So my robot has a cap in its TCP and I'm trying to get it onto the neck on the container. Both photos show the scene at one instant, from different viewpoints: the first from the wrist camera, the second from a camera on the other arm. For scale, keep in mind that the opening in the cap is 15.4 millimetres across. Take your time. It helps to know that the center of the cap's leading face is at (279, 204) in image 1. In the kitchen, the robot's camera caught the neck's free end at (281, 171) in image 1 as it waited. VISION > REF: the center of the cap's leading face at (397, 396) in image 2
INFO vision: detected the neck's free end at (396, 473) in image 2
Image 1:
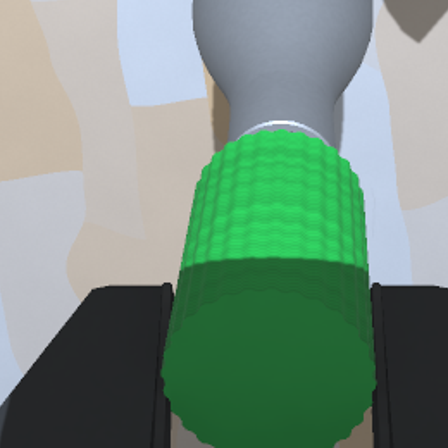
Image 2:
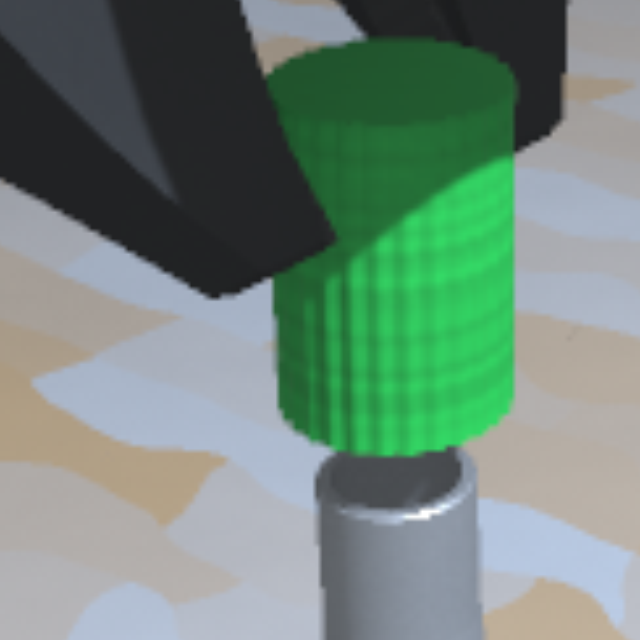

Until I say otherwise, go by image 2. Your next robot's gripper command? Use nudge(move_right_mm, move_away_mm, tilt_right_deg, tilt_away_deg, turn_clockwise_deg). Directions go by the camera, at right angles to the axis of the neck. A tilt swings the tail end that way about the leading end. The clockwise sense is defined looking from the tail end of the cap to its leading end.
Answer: nudge(-0.4, 0.0, -1, -1, 0)
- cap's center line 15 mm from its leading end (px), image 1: (274, 285)
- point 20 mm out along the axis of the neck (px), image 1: (280, 271)
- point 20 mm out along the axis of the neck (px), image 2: (387, 267)
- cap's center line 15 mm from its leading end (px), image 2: (394, 236)
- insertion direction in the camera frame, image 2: [-0.03, 0.92, 0.39]
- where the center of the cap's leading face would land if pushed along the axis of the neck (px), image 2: (400, 473)
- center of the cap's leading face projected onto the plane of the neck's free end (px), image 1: (279, 169)
